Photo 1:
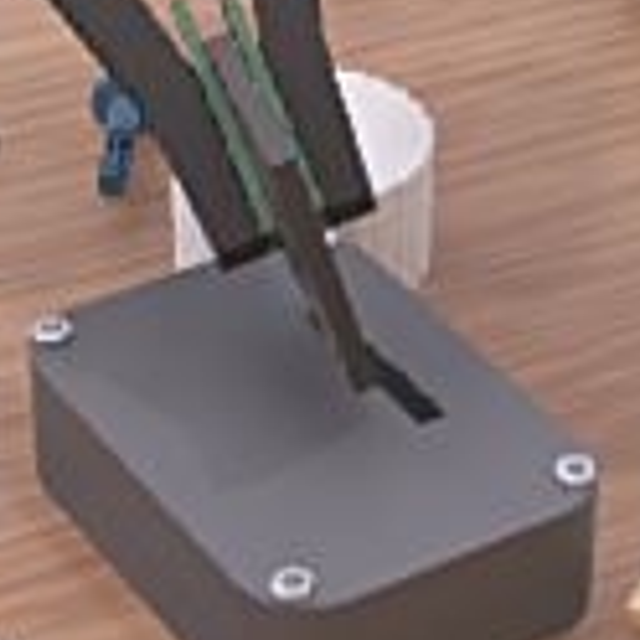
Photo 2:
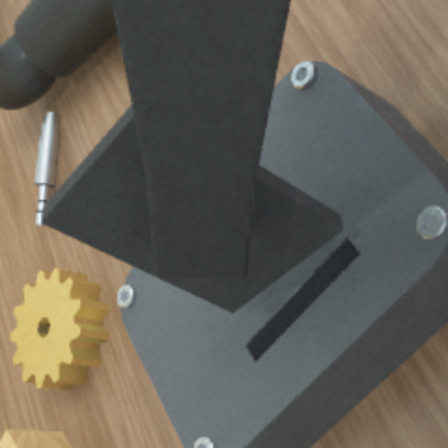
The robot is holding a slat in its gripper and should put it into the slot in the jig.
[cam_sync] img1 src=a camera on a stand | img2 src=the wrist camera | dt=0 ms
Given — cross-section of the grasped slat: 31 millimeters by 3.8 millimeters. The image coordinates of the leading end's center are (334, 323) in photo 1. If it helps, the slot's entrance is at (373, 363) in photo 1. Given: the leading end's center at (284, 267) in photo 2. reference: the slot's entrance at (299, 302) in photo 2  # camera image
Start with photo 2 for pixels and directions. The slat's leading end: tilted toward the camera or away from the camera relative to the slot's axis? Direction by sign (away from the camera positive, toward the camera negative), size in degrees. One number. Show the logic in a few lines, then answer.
If it were straight, the slat would be seen about 40° from end-on
It's seen about 55° from end-on
Its rear end leans 55 - 40 = 15° away from the camera, so its leading end points toward the camera
Answer: -15

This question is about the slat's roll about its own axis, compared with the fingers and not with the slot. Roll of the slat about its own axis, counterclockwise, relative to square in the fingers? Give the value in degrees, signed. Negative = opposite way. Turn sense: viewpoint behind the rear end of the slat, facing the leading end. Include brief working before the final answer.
Across its leading end, its midline runs from (233, 306) to (343, 222)
Square in the fingers, that would run from (233, 303) to (343, 225)
So it's rolled about 3° counterclockwise
Answer: +3

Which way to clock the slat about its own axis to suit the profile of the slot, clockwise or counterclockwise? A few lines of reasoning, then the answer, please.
Across its leading end, its midline runs from (233, 306) to (343, 222)
Matched to the slot, that would run from (235, 320) to (338, 209)
So it's rolled about 14° clockwise
Answer: Counterclockwise

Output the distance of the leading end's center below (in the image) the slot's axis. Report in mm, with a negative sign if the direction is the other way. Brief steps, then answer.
Leading end at (284, 267), slot at (299, 302)
Gap along the axis ≈ 5.9 mm
Pushed straight in, it lands at (302, 272)
Its miss has a component of 29.5 px up in the image
Scale that way ≈ 5.01 px/mm
Offset = 29.5 / 5.01 = 5.9 mm
Answer: -5.9
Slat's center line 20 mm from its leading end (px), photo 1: (297, 226)
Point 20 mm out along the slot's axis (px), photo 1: (375, 249)
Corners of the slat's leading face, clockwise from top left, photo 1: (289, 265), (312, 254), (381, 385), (356, 396)
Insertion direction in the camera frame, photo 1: [-0.01, 0.80, 0.60]
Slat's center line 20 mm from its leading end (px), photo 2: (204, 224)
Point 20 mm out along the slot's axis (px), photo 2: (232, 286)
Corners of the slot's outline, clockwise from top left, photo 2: (346, 237), (359, 253), (254, 361), (244, 345)
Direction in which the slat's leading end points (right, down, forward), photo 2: [0.78, 0.36, 0.51]
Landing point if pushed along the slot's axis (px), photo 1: (333, 357)

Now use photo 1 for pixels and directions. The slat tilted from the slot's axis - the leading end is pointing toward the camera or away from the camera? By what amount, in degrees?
10° away
